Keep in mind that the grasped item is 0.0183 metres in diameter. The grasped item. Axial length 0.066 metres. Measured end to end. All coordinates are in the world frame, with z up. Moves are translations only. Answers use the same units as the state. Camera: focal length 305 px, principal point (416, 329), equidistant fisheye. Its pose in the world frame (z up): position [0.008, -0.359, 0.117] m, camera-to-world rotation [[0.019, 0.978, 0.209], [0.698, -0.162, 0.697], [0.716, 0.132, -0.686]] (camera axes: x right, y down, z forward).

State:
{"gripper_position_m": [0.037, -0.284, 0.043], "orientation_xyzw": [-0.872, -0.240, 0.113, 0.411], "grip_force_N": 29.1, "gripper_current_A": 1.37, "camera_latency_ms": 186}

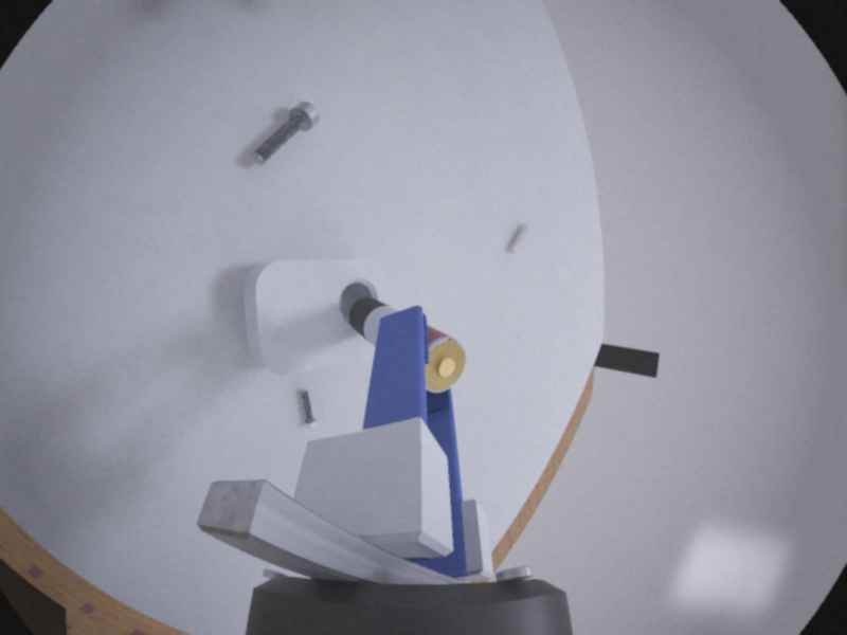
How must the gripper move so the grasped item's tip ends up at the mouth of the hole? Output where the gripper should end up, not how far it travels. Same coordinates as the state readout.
[0.031, -0.286, 0.040]
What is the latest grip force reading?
29.1 N
